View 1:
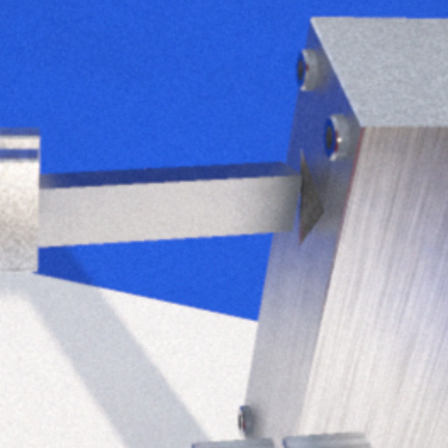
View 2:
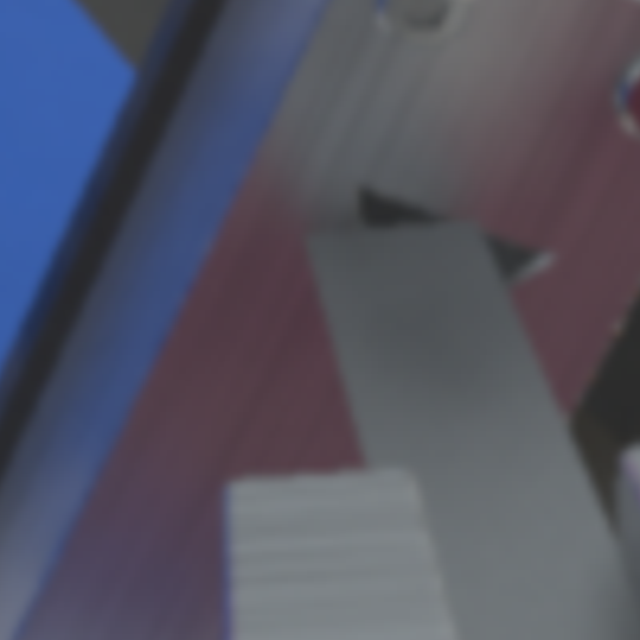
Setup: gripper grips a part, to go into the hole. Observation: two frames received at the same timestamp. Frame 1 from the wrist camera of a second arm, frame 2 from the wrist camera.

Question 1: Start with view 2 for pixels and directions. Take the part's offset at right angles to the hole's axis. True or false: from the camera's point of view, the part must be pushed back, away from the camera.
True
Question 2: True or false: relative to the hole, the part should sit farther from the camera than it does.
True
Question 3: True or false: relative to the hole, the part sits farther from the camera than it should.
False
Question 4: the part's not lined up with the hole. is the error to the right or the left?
to the left
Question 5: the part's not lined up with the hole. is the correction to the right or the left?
to the right
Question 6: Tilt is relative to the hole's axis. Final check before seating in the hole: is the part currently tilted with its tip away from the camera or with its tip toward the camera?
It is tilted with its tip 3° toward the camera.
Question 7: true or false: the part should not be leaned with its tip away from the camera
false
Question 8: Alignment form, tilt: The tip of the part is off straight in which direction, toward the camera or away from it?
The tip is off straight by 3° toward the camera.
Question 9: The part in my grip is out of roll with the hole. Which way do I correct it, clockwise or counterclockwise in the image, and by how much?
Clockwise, by 26°.
